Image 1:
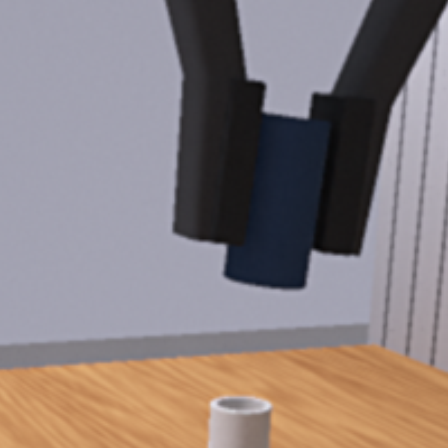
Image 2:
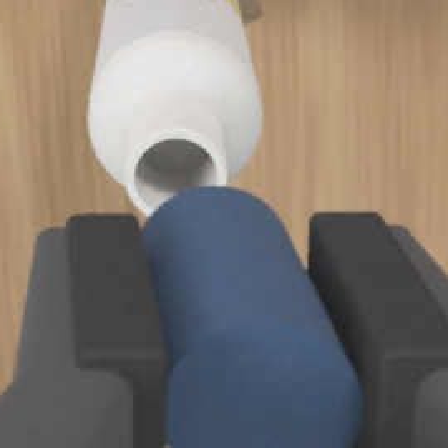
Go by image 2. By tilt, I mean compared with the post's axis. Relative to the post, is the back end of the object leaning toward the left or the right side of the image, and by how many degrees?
Toward the right side, 5.3 degrees

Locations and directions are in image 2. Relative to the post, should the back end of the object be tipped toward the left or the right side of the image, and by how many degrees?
Toward the left side, 5.3 degrees

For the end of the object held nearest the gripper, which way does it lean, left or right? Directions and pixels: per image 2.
right

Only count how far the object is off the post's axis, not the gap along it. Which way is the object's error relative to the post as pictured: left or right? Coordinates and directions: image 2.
Right

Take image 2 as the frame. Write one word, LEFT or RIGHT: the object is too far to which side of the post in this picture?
RIGHT
